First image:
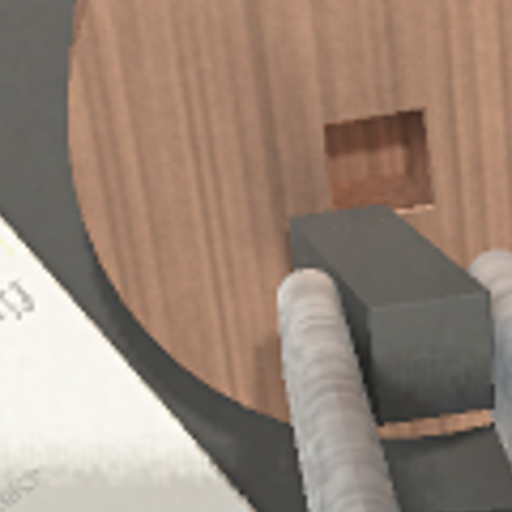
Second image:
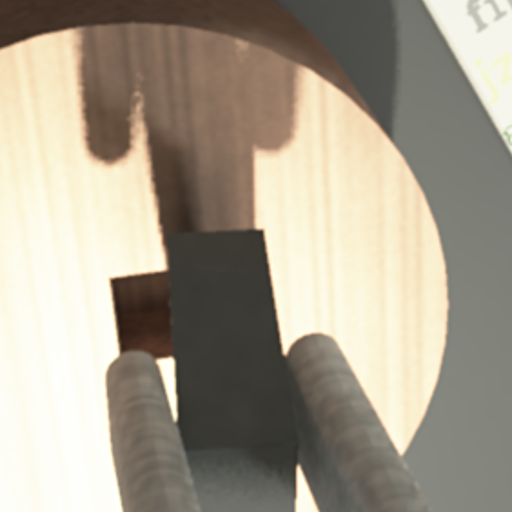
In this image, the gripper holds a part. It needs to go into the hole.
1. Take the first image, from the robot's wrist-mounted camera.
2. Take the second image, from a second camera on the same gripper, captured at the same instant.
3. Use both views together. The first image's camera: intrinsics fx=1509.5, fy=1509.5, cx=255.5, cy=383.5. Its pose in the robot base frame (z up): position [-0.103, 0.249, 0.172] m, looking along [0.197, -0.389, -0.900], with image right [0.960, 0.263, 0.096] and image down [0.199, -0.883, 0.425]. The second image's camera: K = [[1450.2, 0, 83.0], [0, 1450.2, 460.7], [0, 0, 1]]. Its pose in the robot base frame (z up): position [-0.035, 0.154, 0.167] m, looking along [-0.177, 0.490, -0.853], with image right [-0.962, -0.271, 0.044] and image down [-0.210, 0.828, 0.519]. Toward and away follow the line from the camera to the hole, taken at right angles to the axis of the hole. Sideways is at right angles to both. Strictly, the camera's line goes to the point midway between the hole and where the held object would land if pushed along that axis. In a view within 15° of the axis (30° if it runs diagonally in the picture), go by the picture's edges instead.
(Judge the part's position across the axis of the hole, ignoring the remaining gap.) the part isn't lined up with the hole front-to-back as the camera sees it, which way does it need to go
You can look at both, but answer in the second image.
back, away from the camera

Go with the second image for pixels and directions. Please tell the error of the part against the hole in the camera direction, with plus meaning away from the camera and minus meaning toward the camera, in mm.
-5.9 mm

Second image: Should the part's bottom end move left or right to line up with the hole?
Left

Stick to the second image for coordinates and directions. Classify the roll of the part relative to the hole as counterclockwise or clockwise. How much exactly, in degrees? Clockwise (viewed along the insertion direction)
Clockwise, 3 degrees

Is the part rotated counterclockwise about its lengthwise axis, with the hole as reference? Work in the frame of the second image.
No

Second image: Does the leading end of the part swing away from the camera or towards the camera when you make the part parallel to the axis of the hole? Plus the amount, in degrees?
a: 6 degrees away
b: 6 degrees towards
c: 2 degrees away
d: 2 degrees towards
a

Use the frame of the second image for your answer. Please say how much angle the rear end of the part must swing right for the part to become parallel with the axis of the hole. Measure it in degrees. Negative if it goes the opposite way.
5

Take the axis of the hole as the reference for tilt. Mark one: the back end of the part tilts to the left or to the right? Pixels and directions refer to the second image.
left
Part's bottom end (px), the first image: (340,257)
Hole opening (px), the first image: (379,166)
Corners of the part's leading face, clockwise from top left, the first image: (288,216), (384,203), (391,297), (297,310)
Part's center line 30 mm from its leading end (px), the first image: (420,344)
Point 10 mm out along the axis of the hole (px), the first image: (398,198)
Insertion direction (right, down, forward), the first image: [-0.10, -0.43, 0.90]
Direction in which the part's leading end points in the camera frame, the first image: [-0.16, -0.31, 0.94]
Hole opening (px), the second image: (162,315)
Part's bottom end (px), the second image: (216,271)
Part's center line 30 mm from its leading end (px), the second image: (235,459)
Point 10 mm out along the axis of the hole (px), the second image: (172,359)
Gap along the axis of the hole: 5.5 mm
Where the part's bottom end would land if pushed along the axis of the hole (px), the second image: (209,249)
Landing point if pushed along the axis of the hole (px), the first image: (332,238)
